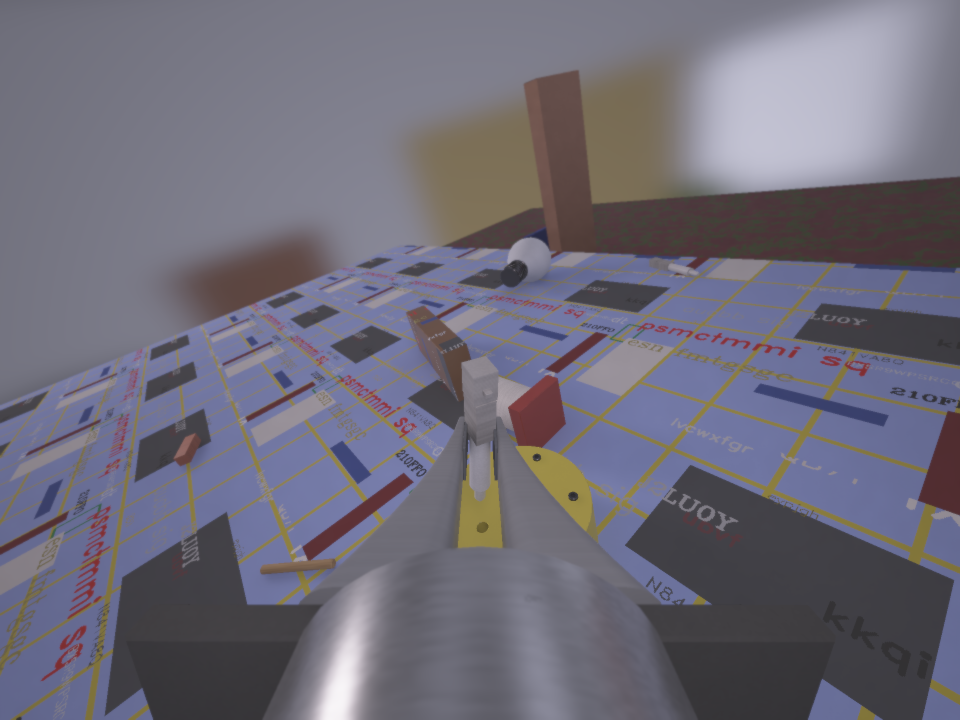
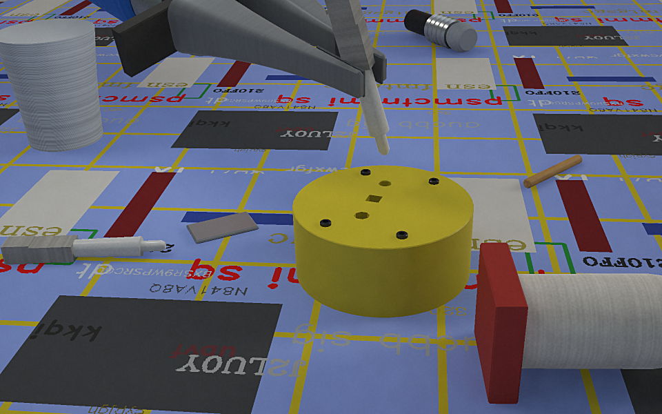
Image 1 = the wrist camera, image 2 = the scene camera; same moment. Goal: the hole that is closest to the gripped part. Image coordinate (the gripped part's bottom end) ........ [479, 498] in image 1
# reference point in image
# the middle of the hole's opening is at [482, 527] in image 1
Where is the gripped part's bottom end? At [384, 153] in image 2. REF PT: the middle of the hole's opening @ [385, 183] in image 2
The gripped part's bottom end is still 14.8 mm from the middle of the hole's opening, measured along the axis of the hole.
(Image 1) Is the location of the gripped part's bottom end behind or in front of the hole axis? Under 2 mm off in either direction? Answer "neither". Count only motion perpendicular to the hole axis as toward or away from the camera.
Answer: neither
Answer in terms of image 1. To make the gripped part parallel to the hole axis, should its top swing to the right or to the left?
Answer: left
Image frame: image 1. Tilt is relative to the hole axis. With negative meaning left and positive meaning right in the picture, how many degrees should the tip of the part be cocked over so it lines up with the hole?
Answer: 12°
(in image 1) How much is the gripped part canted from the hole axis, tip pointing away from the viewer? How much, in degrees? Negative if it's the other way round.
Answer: 10
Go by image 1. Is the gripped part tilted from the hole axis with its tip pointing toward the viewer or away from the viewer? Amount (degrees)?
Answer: away, 10°
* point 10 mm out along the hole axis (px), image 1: [476, 511]
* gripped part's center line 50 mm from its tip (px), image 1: [479, 407]
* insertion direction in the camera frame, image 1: [0.24, 0.84, 0.48]
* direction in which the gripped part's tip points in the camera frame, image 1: [0.00, 0.82, 0.58]
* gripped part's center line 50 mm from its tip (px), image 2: [352, 36]
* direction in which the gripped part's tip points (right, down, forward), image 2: [0.27, 0.80, 0.53]
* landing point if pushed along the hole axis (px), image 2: [384, 187]
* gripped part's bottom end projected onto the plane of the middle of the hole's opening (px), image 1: [488, 521]
